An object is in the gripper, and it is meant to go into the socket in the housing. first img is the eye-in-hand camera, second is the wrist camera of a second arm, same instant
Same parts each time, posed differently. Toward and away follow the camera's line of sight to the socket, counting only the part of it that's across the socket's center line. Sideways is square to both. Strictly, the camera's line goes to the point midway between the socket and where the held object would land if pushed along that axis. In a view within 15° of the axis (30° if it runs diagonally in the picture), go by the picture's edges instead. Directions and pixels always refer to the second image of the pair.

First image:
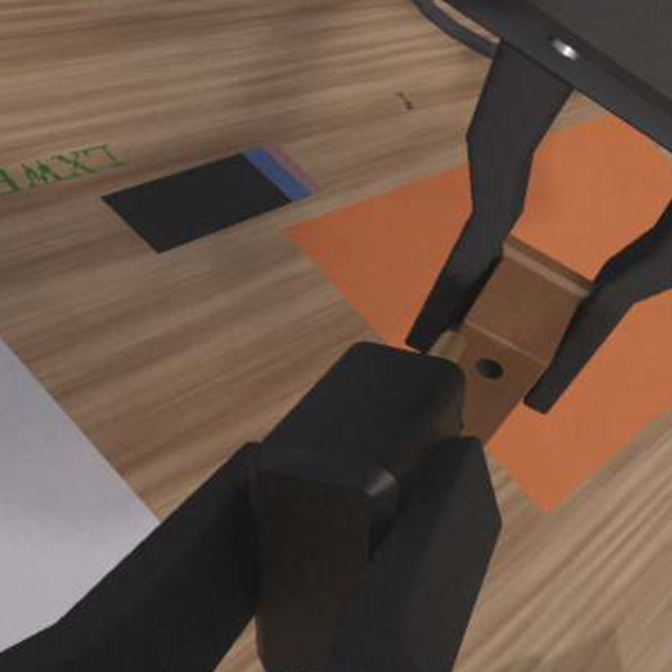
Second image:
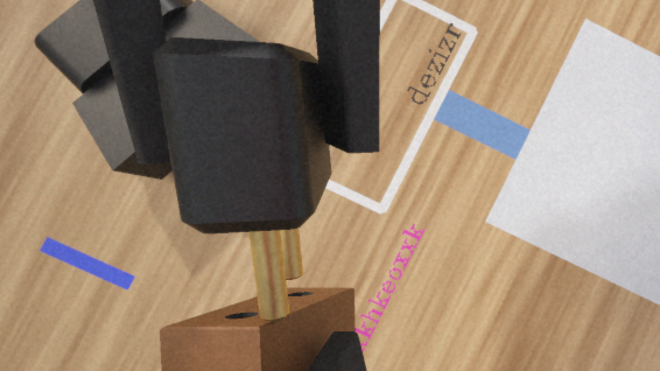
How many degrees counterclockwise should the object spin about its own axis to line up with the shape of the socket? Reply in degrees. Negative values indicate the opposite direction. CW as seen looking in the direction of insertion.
-21

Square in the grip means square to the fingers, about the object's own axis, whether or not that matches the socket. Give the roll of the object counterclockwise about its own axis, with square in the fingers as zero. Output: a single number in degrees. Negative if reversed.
-17

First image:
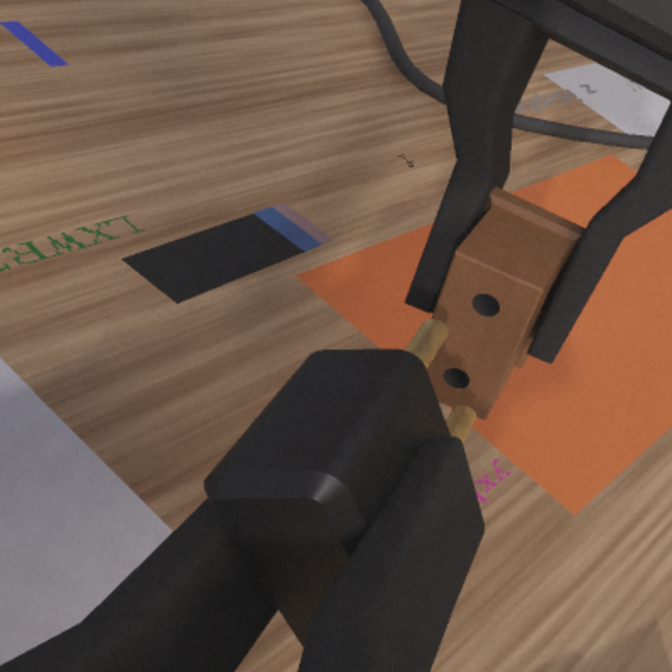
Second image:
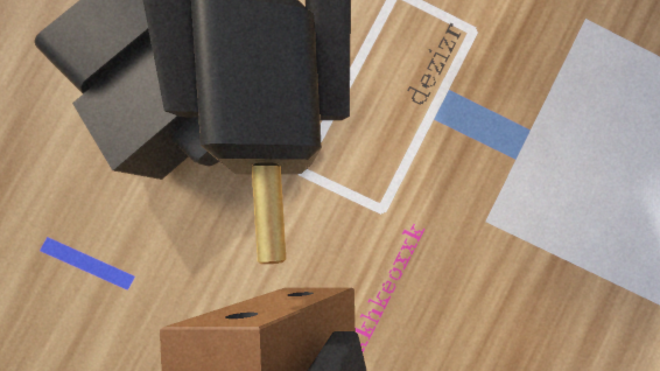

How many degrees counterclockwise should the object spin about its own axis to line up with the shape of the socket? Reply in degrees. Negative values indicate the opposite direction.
-30

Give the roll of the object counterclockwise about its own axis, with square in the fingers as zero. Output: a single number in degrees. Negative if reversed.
0

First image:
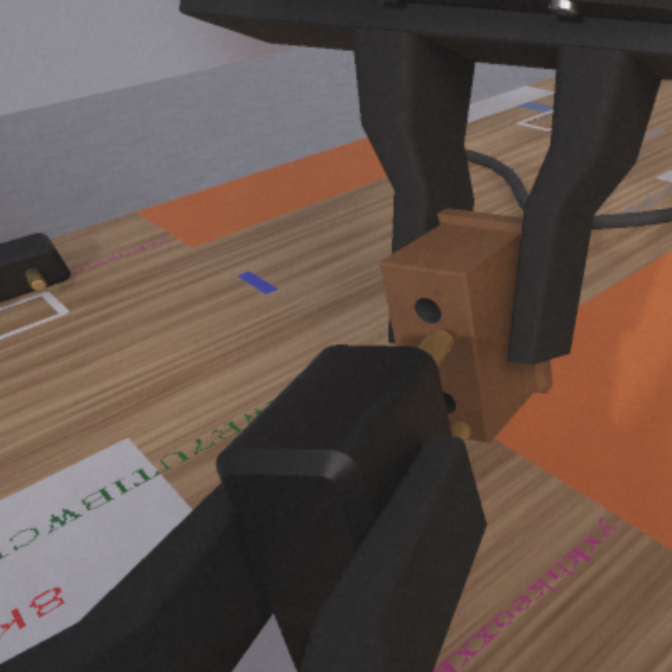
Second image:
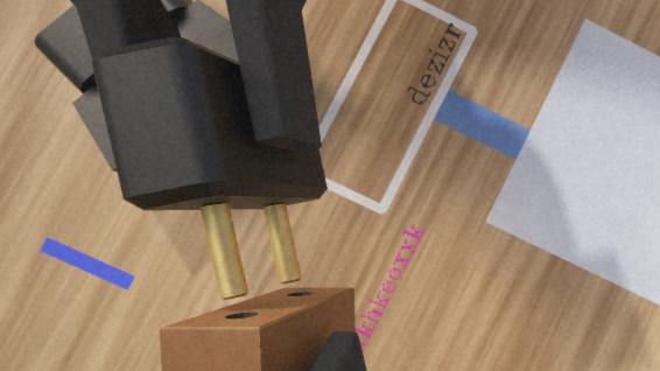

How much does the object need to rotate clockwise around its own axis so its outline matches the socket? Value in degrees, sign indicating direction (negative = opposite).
+1

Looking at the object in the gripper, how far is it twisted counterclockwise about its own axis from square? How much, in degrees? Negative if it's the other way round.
-3

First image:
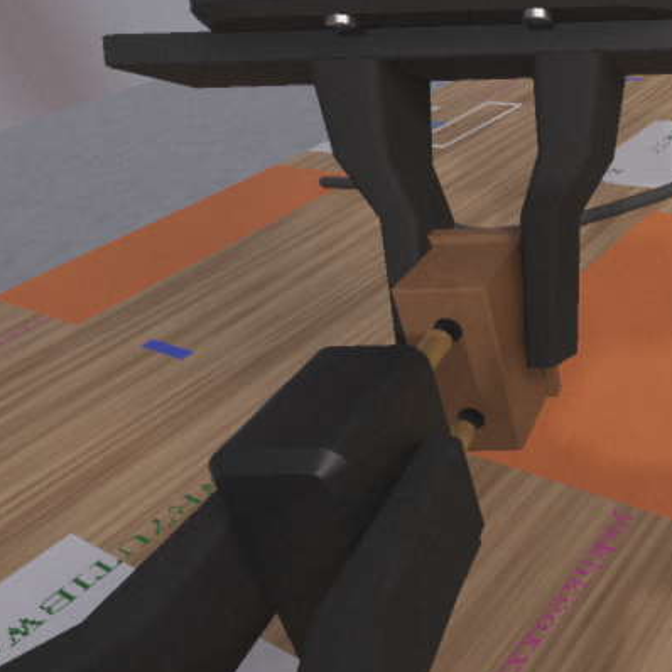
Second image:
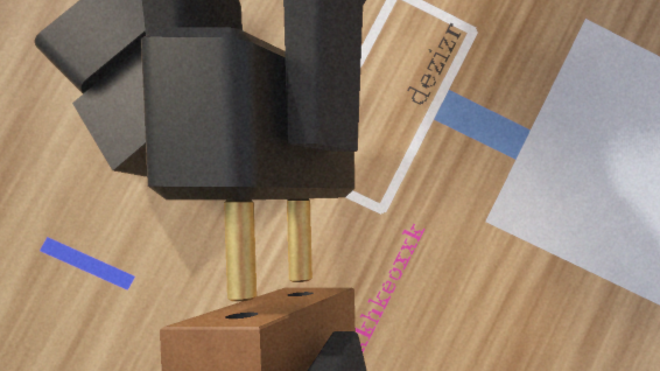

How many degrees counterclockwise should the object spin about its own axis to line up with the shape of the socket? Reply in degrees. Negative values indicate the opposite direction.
0

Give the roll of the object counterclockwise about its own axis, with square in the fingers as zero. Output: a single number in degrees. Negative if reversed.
0

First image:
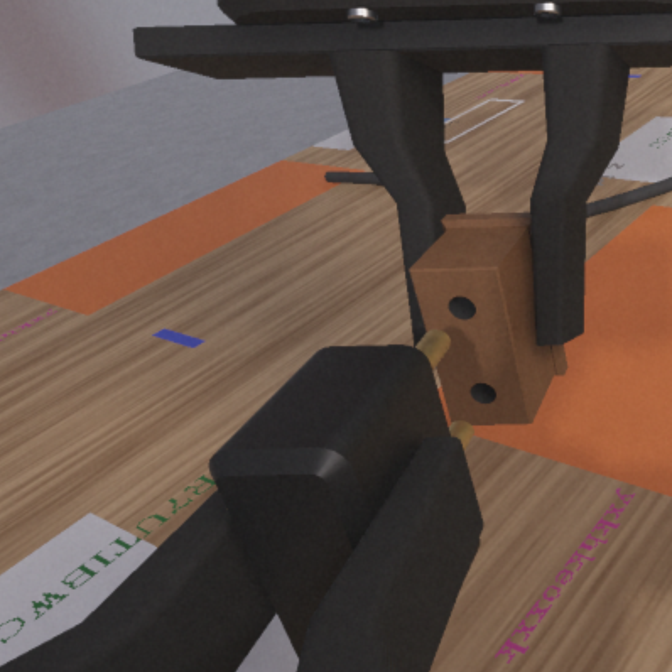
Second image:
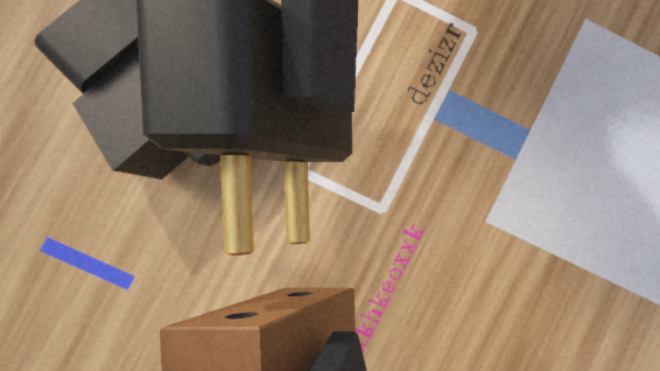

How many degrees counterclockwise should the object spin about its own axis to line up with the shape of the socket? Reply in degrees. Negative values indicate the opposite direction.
0

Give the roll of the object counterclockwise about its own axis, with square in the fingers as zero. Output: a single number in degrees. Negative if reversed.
0
